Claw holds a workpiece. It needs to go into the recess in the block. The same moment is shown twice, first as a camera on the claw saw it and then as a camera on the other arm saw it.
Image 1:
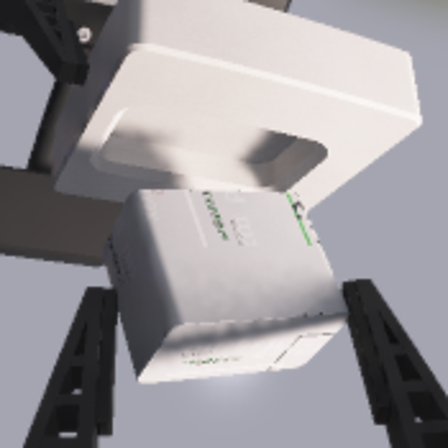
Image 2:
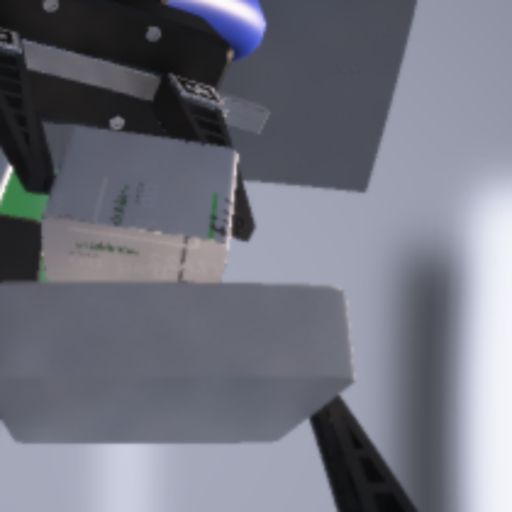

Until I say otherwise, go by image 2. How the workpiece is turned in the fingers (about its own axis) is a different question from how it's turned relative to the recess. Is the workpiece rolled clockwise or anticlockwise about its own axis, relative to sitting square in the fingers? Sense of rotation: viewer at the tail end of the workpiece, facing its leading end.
Clockwise
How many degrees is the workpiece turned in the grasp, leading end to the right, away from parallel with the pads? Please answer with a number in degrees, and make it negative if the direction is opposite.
-14
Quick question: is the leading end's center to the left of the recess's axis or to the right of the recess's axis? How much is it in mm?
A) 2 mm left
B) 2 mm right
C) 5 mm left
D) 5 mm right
A
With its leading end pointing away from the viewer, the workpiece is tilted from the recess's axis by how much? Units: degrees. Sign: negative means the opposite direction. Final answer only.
-16
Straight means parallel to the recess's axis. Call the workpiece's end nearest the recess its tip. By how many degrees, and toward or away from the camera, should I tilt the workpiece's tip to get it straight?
16 degrees, away from the camera.
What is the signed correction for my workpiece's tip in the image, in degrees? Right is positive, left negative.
10°
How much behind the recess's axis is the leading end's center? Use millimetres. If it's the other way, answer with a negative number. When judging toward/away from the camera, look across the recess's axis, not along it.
0
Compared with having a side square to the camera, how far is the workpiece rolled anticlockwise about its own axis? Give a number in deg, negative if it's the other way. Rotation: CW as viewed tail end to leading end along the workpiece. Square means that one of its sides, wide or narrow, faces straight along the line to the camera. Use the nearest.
-5
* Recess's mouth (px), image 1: (208, 157)
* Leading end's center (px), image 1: (201, 224)
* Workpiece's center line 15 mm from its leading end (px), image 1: (224, 287)
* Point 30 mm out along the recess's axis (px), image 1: (210, 295)
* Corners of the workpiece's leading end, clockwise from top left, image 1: (131, 188), (303, 193), (258, 253), (98, 256)
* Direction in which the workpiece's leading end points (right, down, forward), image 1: [-0.27, -0.84, 0.46]
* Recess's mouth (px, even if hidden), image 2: (141, 335)
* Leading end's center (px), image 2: (131, 263)
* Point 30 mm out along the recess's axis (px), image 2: (138, 201)
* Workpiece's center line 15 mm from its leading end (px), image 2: (142, 211)
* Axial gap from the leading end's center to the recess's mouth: 15 mm
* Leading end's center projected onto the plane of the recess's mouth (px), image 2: (133, 335)
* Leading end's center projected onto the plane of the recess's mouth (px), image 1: (200, 156)
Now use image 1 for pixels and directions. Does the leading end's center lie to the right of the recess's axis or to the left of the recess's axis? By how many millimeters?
2 mm left
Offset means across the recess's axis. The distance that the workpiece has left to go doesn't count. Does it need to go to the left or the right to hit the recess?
right
